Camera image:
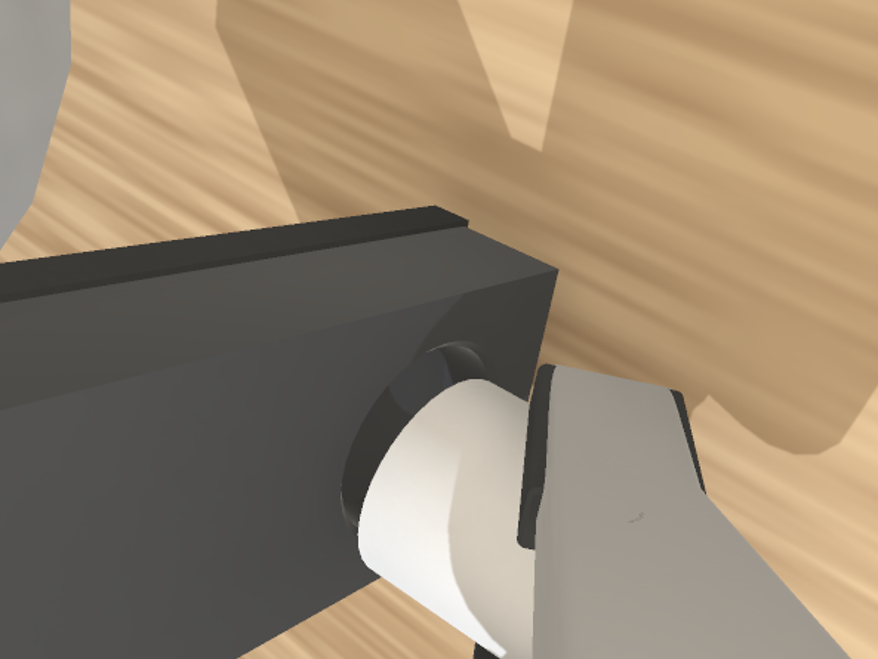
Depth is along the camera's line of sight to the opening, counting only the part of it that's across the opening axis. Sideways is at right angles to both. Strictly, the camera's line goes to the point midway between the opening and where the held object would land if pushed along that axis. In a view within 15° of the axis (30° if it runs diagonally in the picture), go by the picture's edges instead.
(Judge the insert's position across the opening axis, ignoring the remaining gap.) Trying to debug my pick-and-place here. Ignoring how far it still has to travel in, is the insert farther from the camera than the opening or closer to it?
Closer
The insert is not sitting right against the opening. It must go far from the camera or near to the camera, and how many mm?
Far from the camera, by 4.1 mm.
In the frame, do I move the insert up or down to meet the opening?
up
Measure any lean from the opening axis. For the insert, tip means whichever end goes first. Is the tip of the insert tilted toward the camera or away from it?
toward
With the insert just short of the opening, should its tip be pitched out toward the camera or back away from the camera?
Back away from the camera
